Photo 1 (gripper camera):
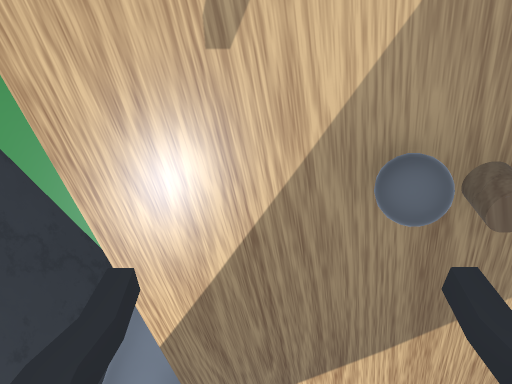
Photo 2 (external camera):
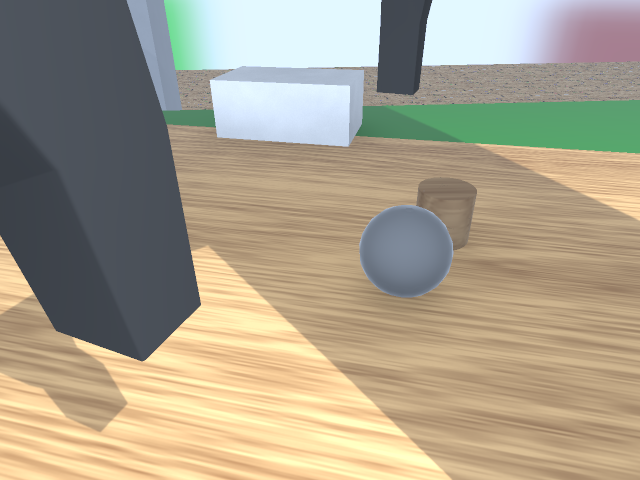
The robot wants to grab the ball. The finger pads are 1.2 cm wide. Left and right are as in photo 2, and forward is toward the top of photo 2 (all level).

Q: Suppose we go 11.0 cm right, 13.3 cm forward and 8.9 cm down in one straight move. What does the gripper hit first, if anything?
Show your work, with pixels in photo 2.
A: Path of the gripper's tip: (331, 147) to (516, 218)
Height above the table: 8.1 cm to -0.8 cm
After 17.8 cm, a finger hits the table at (492, 265).
Answer: The table
